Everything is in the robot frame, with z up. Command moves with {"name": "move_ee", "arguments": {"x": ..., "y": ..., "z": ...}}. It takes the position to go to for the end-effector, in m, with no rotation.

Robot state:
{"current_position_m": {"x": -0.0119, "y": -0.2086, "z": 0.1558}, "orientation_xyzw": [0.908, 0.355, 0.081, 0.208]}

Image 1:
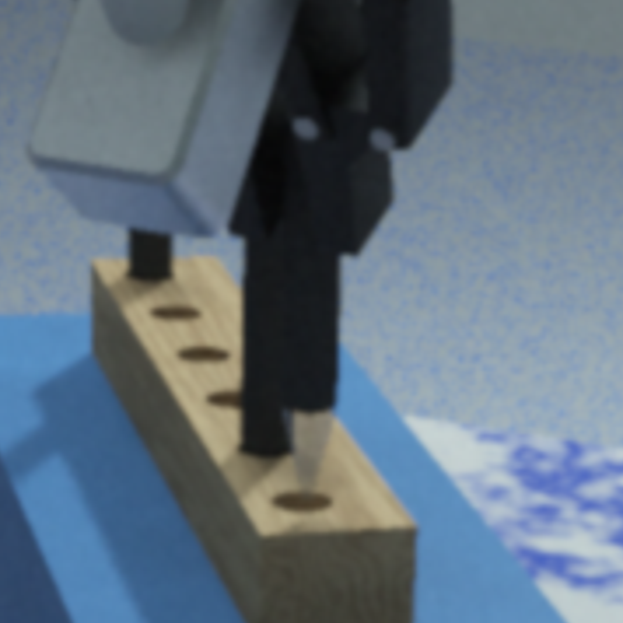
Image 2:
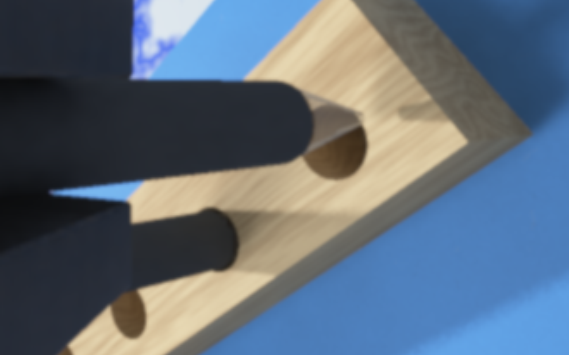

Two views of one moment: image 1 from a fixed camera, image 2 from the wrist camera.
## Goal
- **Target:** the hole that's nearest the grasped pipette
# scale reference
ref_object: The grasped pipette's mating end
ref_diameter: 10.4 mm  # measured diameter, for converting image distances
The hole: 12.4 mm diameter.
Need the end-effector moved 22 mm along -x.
{"name": "move_ee", "arguments": {"x": -0.0339, "y": -0.2086, "z": 0.1558}}
